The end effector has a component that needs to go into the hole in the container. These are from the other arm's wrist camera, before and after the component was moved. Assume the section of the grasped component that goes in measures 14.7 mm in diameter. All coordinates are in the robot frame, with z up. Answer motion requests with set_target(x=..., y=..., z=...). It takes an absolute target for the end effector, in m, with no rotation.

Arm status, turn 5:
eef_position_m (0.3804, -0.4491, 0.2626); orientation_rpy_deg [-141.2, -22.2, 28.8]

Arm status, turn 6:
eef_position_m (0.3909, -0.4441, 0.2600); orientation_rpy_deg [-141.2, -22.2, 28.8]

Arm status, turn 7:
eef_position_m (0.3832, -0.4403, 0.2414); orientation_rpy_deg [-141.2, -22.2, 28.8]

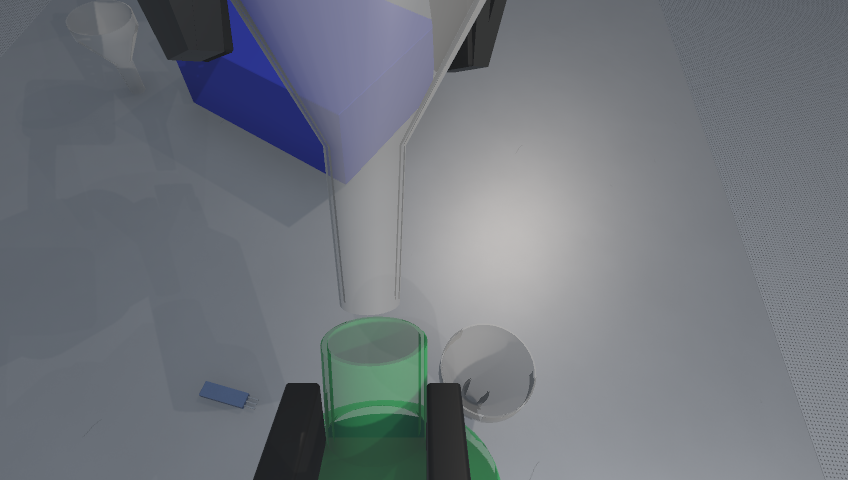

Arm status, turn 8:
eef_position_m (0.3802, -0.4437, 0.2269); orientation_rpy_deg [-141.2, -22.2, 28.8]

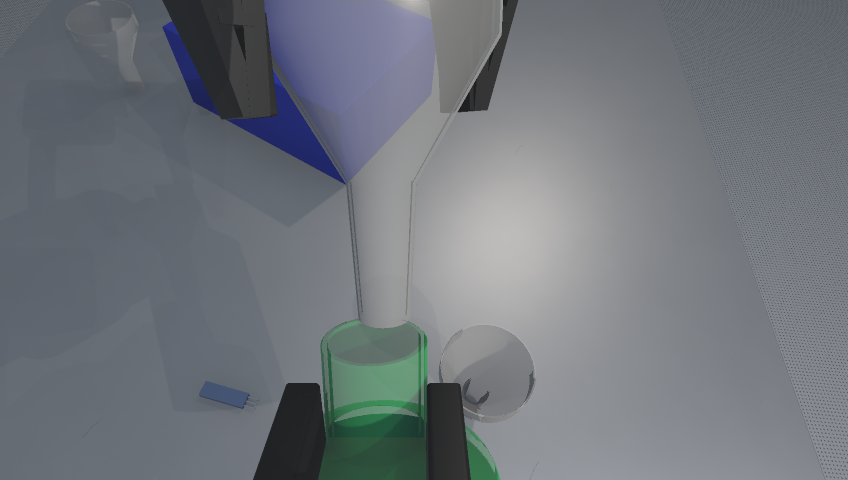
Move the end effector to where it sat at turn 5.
set_target(x=0.3804, y=-0.4491, z=0.2626)

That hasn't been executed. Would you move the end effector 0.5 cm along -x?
set_target(x=0.3752, y=-0.4437, z=0.2269)
